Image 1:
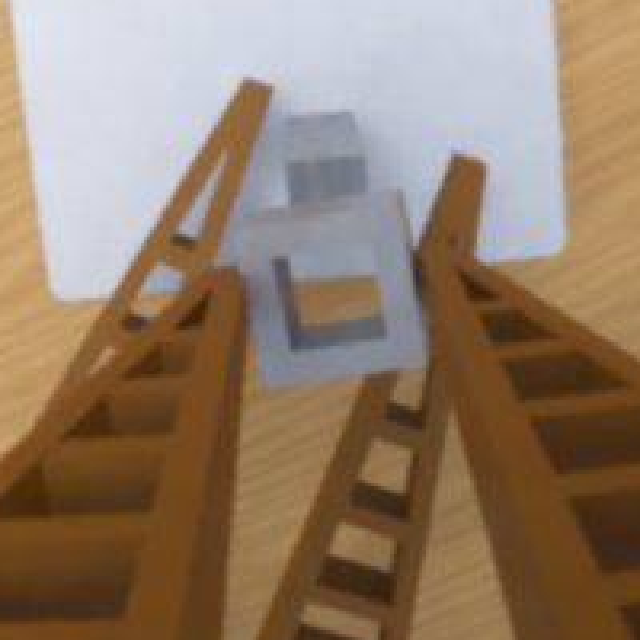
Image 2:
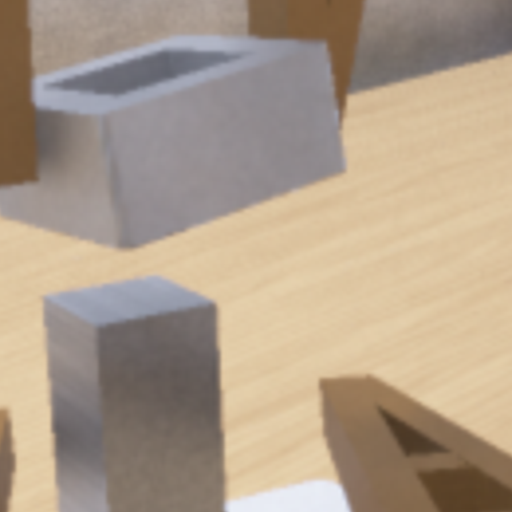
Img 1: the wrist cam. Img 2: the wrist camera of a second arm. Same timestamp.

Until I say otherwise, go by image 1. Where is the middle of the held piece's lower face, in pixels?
(338, 275)

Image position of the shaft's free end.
(328, 197)

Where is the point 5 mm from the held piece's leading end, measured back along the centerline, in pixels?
(334, 287)

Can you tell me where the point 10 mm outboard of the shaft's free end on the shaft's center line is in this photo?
(330, 217)

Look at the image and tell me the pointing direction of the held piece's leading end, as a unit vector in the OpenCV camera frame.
[0.14, -0.17, 0.98]

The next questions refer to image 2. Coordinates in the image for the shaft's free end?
(128, 298)

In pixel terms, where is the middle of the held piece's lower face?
(168, 195)

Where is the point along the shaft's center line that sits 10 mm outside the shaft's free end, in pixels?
(120, 174)

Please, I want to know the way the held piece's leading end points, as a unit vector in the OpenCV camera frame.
[0.19, 0.95, 0.26]

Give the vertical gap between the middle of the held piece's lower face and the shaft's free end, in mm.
9.6 mm

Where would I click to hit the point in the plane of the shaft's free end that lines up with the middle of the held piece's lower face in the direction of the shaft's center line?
(175, 320)

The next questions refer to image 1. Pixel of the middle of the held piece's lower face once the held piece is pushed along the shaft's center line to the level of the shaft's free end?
(336, 253)

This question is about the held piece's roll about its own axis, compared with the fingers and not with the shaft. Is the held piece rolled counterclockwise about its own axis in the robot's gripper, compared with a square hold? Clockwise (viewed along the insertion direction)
Yes

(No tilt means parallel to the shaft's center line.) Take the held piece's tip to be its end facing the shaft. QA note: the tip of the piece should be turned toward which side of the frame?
Left

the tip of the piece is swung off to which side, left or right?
right

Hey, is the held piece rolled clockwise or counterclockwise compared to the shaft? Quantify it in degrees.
Counterclockwise, 6 degrees

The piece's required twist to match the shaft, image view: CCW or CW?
CW

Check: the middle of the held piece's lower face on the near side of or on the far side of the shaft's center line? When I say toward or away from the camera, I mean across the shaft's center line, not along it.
Far side

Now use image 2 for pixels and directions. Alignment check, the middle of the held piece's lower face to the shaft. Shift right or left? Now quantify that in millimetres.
Left, 3.5 mm

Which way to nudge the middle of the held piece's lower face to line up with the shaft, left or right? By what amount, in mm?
Left, 3.5 mm

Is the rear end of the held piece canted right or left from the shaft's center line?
Left
